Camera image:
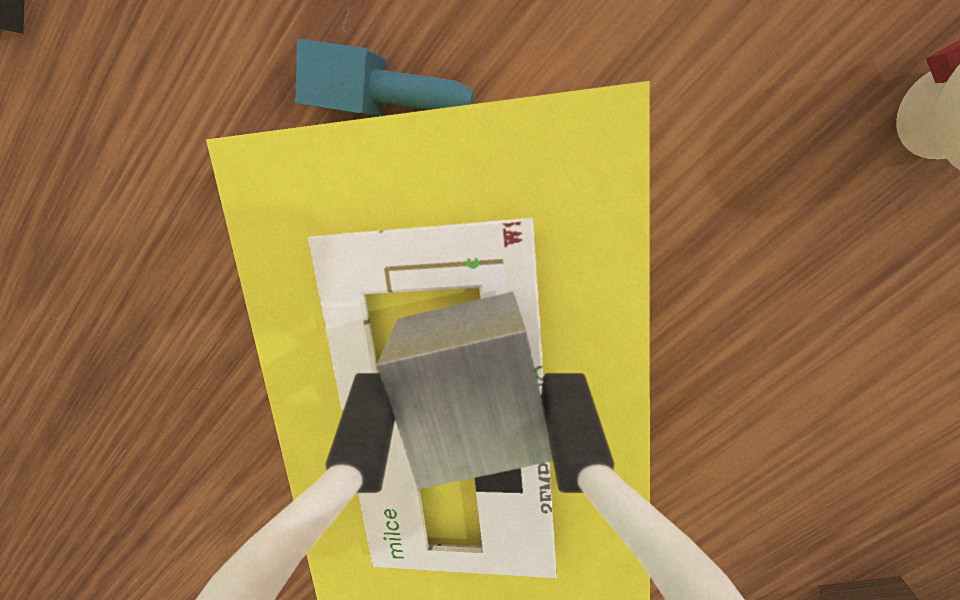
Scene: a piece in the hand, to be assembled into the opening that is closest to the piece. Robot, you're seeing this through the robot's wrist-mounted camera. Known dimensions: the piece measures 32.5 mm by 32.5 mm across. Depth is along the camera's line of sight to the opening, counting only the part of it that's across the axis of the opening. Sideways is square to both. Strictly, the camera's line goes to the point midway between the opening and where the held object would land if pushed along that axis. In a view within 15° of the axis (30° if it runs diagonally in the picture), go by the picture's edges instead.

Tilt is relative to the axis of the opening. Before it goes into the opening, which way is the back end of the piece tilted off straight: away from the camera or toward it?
The back end is tilted 5° toward the camera.

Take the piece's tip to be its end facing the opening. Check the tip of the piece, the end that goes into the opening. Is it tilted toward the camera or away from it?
Away from it

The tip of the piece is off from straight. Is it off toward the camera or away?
away

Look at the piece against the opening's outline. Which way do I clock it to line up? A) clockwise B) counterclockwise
A

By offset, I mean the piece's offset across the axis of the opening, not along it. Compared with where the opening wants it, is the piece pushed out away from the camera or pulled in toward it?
Pulled in

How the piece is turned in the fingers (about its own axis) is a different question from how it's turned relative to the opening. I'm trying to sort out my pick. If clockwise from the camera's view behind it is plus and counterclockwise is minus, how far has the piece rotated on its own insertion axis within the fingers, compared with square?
-14°

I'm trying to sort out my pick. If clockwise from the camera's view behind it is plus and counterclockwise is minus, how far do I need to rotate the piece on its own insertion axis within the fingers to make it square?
14°

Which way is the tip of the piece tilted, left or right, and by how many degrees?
Left, 9 degrees

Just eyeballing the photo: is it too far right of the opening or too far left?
It's too far right.
